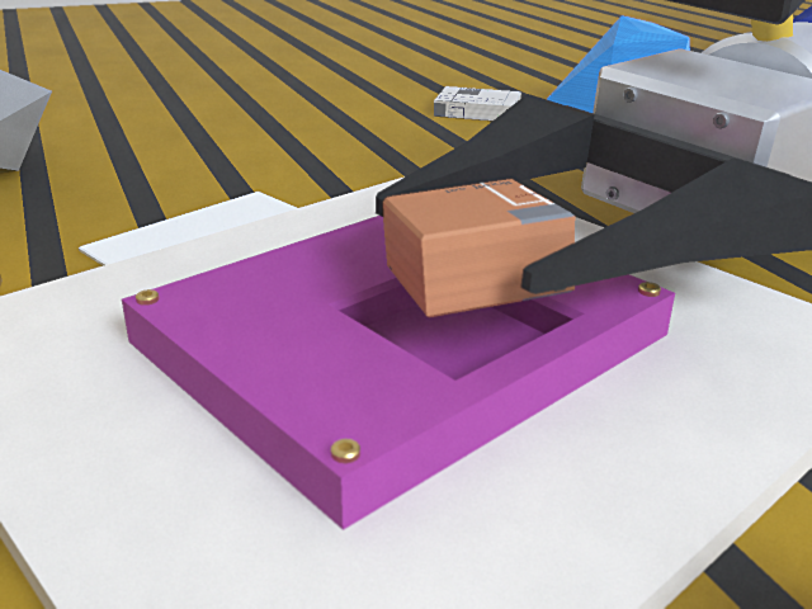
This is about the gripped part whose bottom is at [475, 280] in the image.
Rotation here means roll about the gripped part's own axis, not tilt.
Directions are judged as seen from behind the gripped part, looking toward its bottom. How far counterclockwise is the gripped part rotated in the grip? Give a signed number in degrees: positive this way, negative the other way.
-26
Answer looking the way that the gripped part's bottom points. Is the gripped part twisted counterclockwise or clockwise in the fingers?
clockwise
